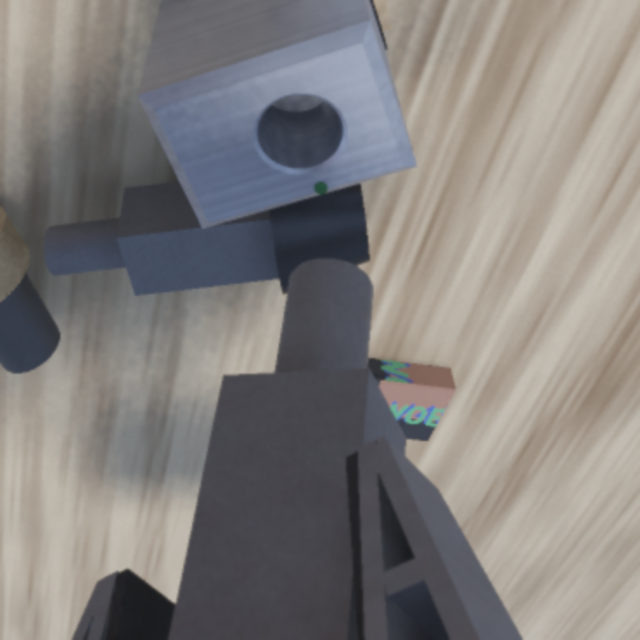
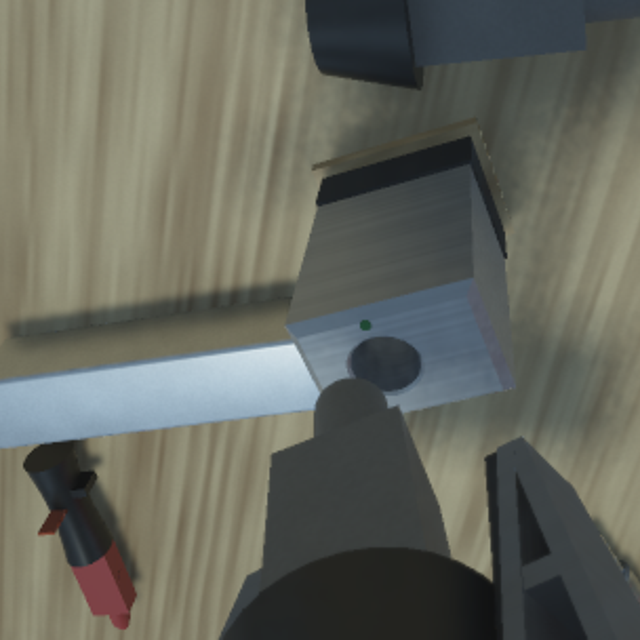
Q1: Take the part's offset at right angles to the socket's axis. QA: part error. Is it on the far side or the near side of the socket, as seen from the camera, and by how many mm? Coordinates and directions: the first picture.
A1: Far side, 10 mm

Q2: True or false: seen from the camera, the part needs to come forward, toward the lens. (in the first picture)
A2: True

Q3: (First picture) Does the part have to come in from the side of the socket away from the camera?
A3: Yes

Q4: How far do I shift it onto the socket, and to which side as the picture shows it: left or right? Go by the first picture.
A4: 2 mm to the left

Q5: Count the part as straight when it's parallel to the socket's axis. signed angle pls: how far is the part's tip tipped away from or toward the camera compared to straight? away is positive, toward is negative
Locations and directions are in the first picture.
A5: -13.7°

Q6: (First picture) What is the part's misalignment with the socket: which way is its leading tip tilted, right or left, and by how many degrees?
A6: Right, 10.5 degrees

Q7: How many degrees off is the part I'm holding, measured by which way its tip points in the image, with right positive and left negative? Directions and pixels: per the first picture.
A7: 10.5°

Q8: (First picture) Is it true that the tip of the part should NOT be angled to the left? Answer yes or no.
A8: no
